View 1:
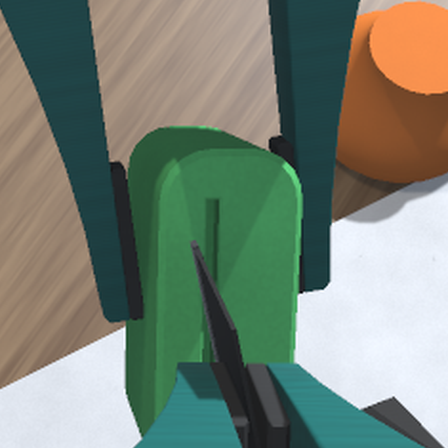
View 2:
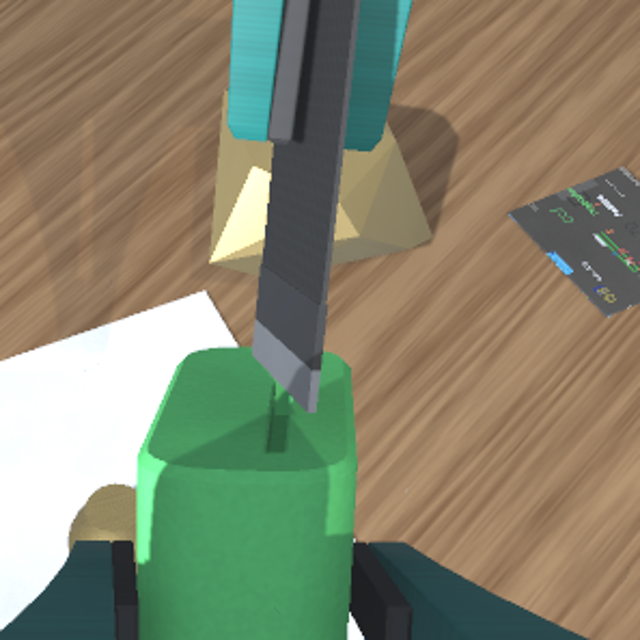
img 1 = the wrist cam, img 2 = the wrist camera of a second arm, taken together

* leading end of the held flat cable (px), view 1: [212, 334]
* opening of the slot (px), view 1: [210, 300]
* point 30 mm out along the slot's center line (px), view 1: [254, 355]
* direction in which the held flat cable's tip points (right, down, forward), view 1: [0.01, -0.29, 0.96]
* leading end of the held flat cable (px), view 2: [280, 381]
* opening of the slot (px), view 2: [279, 412]
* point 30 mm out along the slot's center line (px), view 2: [291, 96]
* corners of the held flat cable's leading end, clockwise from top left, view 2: [252, 354], [259, 355], [315, 412], [306, 412]
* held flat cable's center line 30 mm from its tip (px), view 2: [313, 71]
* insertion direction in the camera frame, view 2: [0.02, 0.94, 0.34]
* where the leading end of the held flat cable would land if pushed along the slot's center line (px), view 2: [280, 401]
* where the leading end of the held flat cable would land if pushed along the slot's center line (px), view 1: [210, 331]
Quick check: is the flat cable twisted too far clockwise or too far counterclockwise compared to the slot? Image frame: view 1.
counterclockwise
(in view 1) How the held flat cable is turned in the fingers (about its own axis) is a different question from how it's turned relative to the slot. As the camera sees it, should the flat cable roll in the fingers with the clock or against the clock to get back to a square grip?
with the clock
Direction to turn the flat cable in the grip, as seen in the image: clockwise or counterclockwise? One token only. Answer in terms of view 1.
clockwise
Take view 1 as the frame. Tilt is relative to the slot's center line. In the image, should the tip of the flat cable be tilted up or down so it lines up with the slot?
down
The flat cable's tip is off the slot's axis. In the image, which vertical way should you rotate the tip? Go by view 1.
Down
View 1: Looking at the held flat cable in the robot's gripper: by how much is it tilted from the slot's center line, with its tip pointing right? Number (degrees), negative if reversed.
4
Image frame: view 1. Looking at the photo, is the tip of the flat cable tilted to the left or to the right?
To the right.
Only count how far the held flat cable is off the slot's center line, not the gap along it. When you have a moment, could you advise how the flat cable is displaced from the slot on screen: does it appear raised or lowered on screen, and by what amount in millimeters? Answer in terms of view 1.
Lowered, 4.5 mm
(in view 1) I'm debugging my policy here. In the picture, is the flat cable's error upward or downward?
Downward
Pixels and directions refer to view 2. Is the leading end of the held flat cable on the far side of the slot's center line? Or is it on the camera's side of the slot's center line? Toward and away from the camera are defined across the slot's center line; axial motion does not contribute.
far side
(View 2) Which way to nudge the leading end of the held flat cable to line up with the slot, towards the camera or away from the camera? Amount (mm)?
towards, 4.5 mm
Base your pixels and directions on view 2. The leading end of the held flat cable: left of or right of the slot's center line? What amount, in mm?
0.0 mm
